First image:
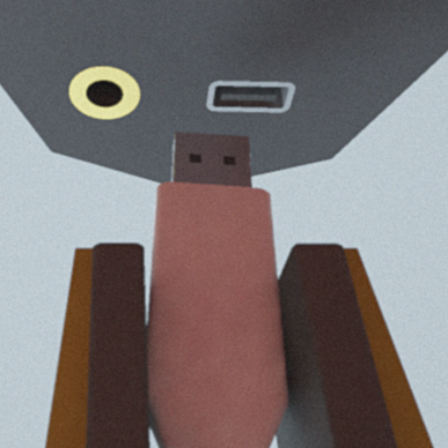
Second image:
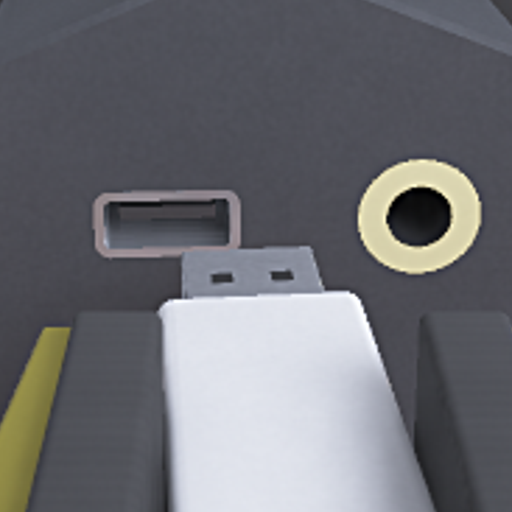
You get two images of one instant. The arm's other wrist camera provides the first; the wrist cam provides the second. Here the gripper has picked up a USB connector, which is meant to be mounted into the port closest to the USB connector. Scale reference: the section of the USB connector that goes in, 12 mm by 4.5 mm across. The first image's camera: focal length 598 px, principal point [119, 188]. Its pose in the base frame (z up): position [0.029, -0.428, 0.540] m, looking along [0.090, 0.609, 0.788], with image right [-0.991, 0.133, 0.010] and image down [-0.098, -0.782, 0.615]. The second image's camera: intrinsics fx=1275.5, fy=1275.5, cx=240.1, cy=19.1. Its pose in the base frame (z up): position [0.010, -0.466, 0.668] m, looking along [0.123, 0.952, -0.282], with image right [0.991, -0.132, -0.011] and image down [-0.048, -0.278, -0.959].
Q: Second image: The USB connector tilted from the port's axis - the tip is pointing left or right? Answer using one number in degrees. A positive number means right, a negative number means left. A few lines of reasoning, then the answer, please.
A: Tip at [246, 269]
30 mm back along its center line: [285, 470]
If it were straight, that would be at [265, 471]
The difference has a component of 19.9 px right
At about 14.29 px/mm, that's 19.9 / 14.29 = 1.4 mm
Its back end leans asin(1.4 / 30) = 3° that way, so its tip points left
Final answer: -3
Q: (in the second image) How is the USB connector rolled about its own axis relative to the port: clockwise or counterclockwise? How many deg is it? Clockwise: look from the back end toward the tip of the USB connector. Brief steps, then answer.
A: Across its tip, its midline runs from [181, 272] to [310, 267]
Matched to the port, that would run from [181, 273] to [310, 266]
So it's rolled about 1° clockwise
Final answer: 1° clockwise
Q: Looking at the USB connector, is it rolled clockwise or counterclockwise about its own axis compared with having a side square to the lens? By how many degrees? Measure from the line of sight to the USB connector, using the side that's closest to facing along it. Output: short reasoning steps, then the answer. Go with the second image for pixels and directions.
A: Across its tip, its midline runs from [181, 272] to [310, 267]
Square to the camera, that would run from [182, 282] to [309, 257]
So it's rolled about 10° clockwise
Final answer: 10° clockwise
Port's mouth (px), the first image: [250, 96]
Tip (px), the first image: [210, 142]
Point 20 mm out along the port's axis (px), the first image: [262, 186]
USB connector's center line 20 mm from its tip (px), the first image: [211, 244]
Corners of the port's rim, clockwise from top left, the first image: [215, 85], [289, 86], [283, 108], [211, 106]
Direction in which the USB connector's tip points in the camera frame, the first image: [0.09, -0.79, 0.61]
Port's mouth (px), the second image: [167, 223]
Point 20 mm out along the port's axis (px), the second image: [164, 325]
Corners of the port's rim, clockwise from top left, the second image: [103, 202], [230, 198], [230, 245], [105, 249]
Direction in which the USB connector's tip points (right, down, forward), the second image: [-0.09, -0.28, 0.96]
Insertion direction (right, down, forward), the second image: [-0.04, -0.28, 0.96]
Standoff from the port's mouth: 10.7 mm
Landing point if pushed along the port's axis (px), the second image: [241, 219]
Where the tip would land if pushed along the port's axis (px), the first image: [207, 97]
